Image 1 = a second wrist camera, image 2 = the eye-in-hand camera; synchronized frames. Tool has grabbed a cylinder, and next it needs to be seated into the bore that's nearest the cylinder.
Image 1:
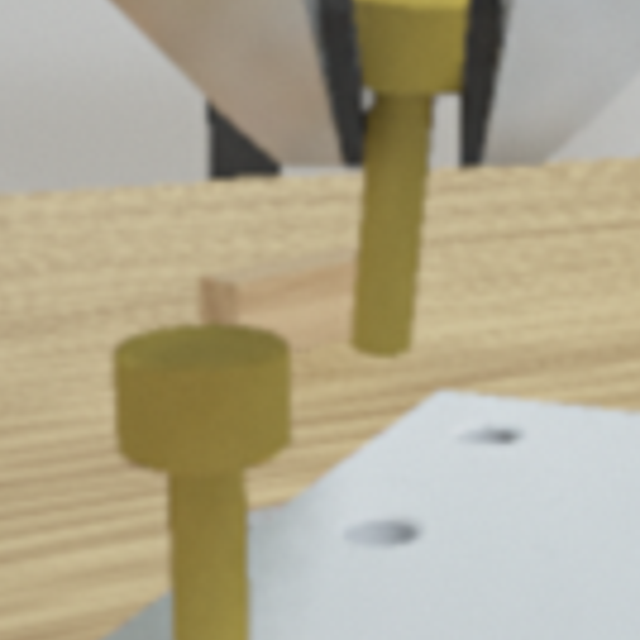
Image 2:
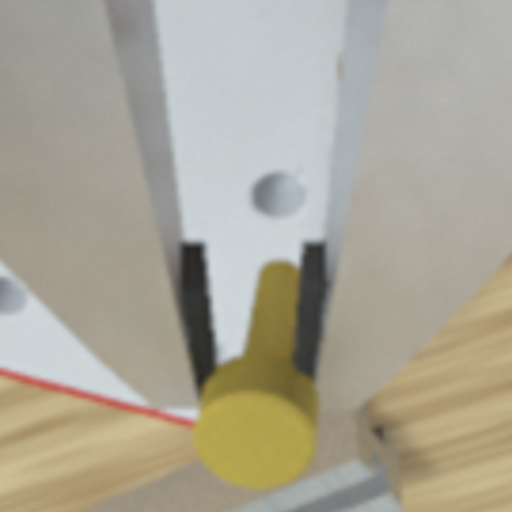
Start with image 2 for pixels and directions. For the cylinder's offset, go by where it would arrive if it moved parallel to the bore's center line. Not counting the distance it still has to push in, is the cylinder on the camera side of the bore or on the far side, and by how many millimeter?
On the camera side, 1.4 mm.
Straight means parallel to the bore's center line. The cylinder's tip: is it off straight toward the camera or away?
Away, by 9°.
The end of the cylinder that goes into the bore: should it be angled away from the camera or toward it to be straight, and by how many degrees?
Toward the camera, 9°
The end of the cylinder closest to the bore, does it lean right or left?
It leans right.
